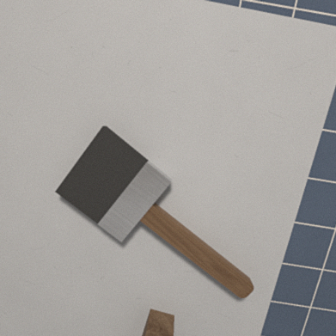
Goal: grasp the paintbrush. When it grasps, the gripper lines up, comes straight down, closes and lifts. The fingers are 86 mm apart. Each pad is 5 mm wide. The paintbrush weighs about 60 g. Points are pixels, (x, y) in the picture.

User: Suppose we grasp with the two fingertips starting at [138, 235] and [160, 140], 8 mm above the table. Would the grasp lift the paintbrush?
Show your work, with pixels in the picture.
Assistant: Way in: clear.
The fingers overlap it by 5 mm from their tips.
Width at the pads: 51 mm
Once gripped, the pads press on it about 25° from head-on.
Weight: about 60 g
Center of mass: [144, 209], 9 mm horizontally from the middle of where it's gripped
The pads can hold that.
Answer: Yes.
